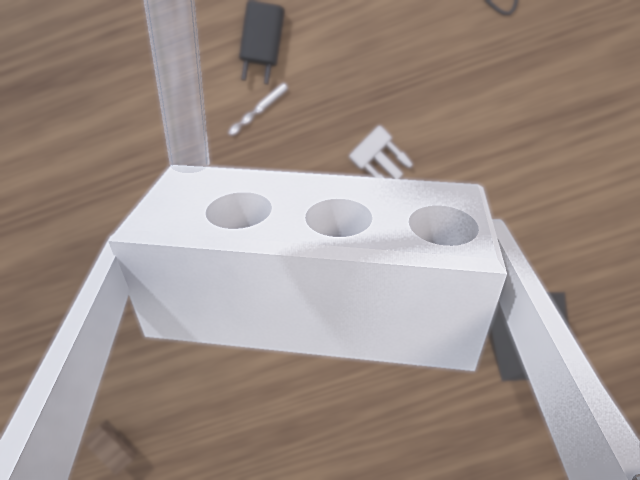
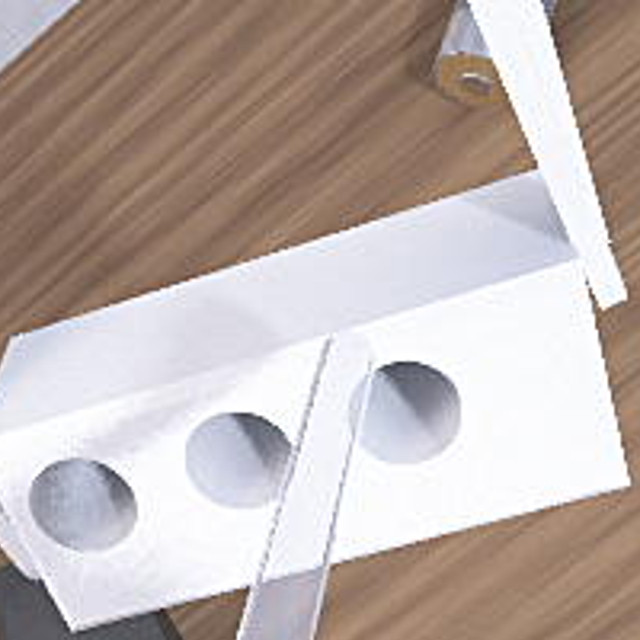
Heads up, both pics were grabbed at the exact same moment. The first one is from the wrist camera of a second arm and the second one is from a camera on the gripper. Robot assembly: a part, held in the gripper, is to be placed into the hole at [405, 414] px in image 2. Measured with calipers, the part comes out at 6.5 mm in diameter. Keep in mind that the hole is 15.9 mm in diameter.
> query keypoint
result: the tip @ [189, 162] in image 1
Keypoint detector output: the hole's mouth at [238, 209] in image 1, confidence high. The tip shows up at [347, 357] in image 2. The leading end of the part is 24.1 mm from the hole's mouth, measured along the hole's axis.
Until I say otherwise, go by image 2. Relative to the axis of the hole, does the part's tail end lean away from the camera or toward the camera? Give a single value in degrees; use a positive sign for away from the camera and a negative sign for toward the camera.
0
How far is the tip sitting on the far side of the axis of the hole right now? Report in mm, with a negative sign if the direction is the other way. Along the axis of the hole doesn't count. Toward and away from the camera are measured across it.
-21
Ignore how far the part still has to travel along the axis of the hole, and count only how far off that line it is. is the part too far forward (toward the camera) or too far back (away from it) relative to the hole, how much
too far forward, 21 mm
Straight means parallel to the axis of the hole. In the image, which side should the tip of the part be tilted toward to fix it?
Left
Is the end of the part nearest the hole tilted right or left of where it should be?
right
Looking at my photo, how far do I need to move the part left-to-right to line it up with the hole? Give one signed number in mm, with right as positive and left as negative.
+7 mm
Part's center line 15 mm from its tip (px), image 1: [178, 74]
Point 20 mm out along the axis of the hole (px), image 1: [227, 131]
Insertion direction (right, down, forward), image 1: [0.00, 0.78, 0.62]
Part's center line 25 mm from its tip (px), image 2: [318, 469]
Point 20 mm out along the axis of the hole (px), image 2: [407, 492]
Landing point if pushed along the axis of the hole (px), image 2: [351, 268]
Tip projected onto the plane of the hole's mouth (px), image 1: [212, 269]
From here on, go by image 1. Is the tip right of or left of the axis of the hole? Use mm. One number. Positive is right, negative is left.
-8
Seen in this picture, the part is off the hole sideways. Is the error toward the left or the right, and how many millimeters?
Toward the left, 8 mm
